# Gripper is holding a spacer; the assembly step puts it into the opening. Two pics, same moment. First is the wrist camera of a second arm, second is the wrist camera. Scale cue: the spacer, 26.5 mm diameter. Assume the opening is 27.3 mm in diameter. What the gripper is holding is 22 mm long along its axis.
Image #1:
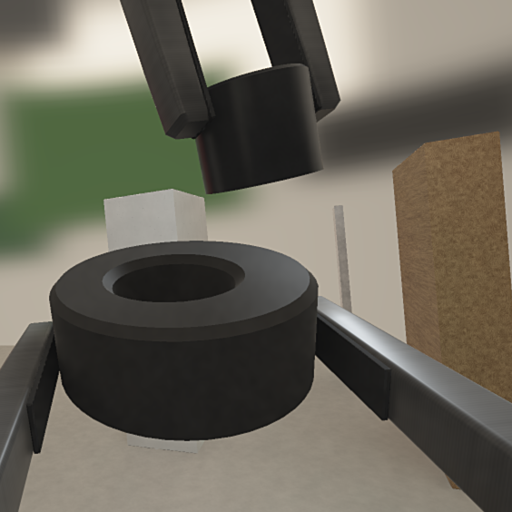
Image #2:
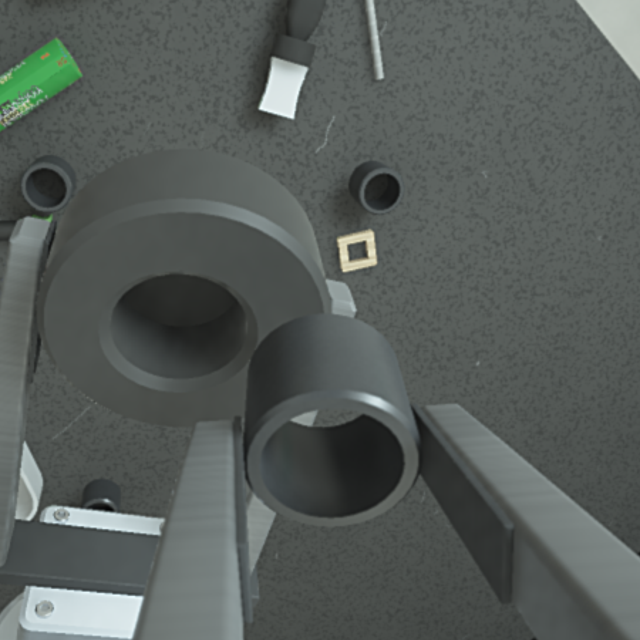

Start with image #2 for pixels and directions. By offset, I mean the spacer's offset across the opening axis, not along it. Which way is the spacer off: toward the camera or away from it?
Toward the camera, 2.0 mm.
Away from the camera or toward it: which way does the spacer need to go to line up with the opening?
away
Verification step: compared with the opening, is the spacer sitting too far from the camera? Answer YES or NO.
NO
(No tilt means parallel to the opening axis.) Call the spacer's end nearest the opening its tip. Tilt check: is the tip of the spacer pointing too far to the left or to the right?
right
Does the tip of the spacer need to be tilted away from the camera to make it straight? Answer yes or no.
no
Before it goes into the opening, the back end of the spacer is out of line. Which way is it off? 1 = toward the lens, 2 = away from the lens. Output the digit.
1
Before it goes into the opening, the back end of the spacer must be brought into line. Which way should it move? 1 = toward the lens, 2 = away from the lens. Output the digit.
2
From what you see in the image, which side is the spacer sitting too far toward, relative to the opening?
The right
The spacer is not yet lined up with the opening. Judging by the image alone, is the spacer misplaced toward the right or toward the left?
Toward the right
